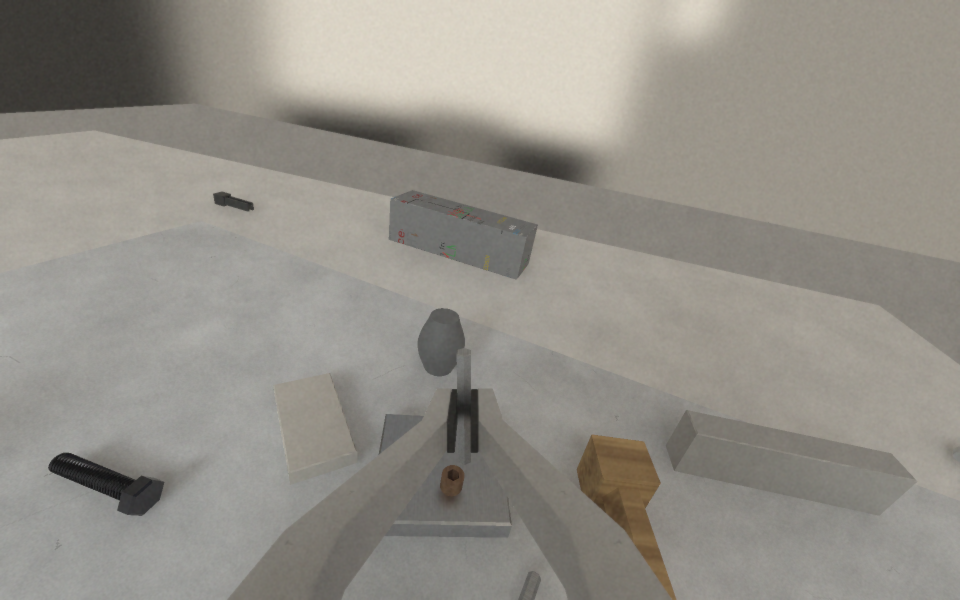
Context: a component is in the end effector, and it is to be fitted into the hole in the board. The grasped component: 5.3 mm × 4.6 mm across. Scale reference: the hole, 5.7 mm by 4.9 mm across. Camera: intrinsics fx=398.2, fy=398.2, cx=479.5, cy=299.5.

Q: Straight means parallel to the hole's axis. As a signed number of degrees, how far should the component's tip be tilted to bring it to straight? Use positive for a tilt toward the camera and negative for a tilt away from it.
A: -3°
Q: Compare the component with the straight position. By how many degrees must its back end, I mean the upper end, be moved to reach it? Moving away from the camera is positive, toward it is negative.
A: -3°
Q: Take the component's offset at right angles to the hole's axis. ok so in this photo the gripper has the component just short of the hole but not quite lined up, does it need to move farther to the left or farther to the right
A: farther to the left
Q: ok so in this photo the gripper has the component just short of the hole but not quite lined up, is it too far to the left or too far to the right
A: too far to the right
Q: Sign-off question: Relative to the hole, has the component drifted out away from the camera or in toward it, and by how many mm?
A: In toward the camera, 9.1 mm
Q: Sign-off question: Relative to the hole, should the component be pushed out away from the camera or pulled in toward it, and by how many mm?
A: Out away from the camera, 9.1 mm
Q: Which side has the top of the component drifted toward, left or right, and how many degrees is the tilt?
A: Left, 8°
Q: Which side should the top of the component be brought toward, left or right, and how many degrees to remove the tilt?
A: Right, 8°
